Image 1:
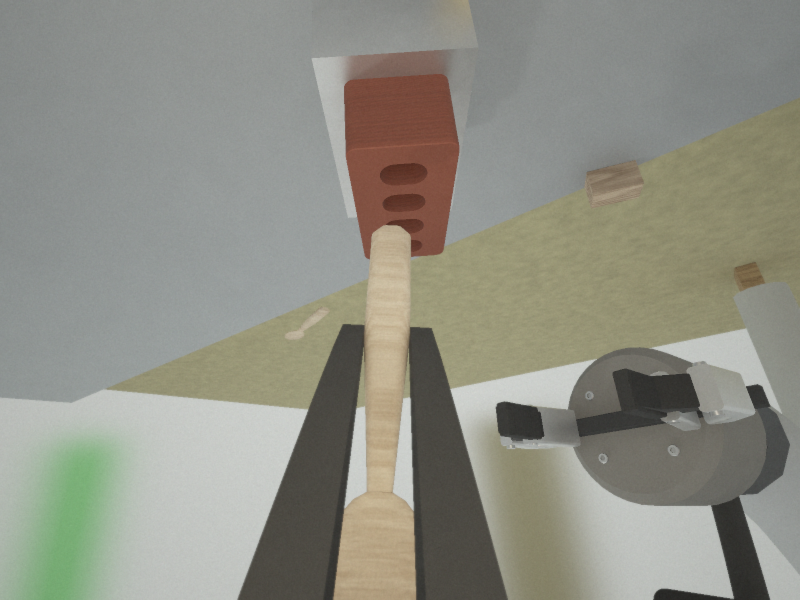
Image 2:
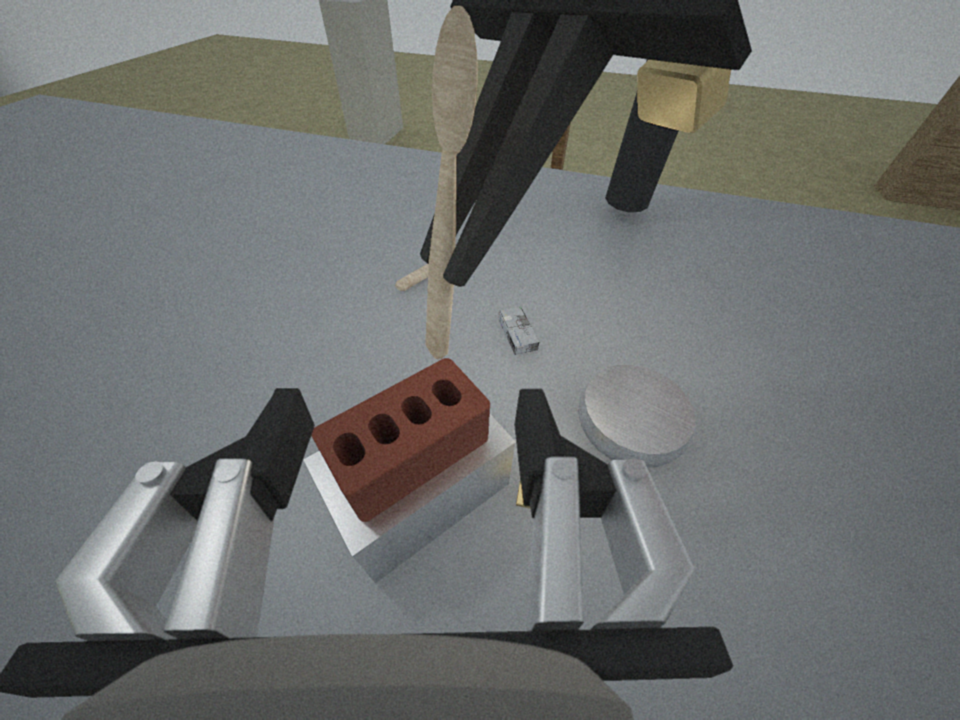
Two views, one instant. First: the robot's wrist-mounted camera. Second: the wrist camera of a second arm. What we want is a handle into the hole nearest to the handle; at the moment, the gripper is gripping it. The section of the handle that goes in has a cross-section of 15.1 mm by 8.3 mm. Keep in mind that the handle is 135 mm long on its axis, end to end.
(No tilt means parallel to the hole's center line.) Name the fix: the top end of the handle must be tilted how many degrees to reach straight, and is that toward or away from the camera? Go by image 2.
10 degrees toward the camera
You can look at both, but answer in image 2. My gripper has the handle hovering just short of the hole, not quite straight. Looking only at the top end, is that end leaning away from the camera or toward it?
Away from the camera.
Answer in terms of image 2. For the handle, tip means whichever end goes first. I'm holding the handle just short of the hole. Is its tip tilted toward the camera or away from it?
Toward the camera.
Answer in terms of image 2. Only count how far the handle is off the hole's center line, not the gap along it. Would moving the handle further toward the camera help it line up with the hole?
Yes
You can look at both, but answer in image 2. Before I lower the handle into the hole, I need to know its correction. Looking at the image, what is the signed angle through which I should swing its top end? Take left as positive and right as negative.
8°
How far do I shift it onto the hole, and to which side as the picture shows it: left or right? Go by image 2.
3.5 mm to the right
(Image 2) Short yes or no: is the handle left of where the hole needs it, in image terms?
Yes
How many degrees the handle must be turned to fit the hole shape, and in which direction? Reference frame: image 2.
4° counterclockwise
